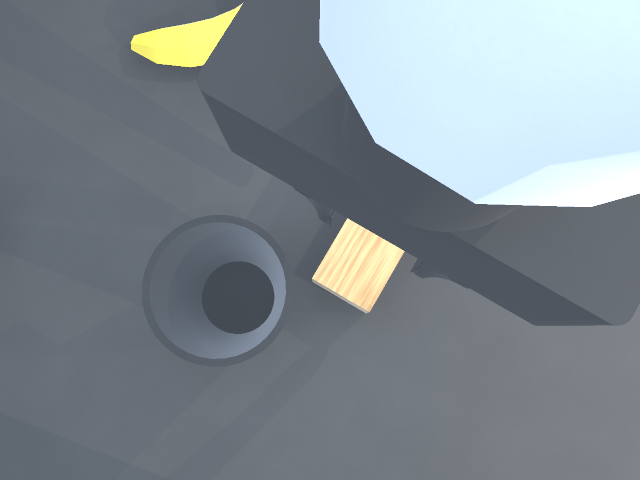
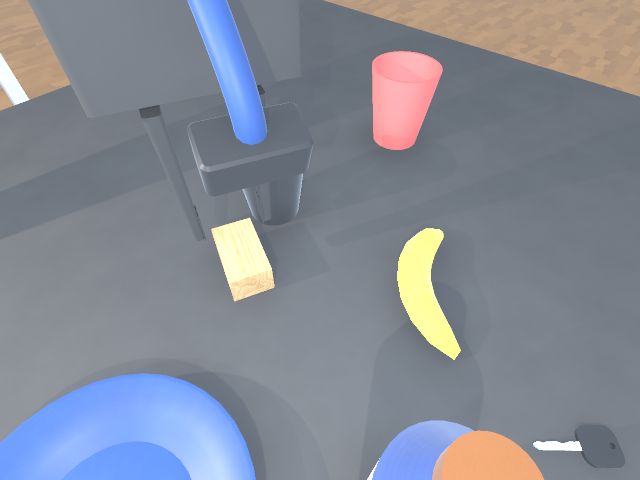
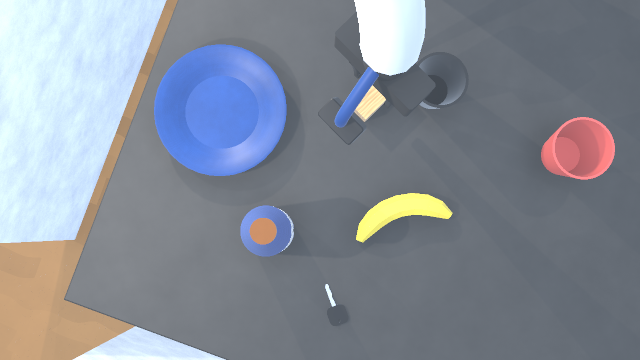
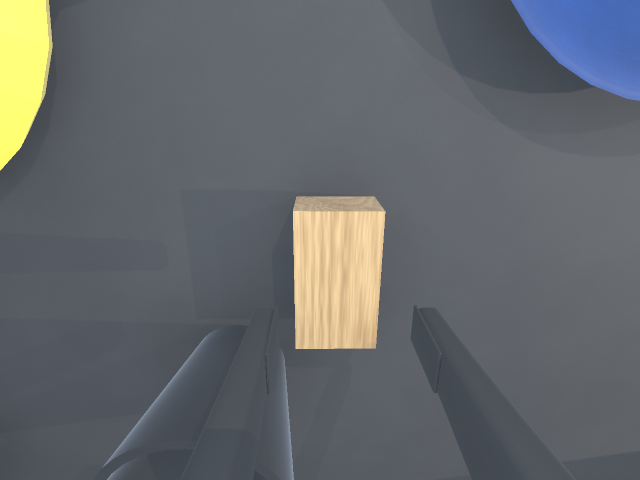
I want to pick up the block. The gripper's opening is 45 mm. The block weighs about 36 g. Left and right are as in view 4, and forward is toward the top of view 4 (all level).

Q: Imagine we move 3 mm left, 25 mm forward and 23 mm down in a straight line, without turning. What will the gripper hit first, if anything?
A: Nothing
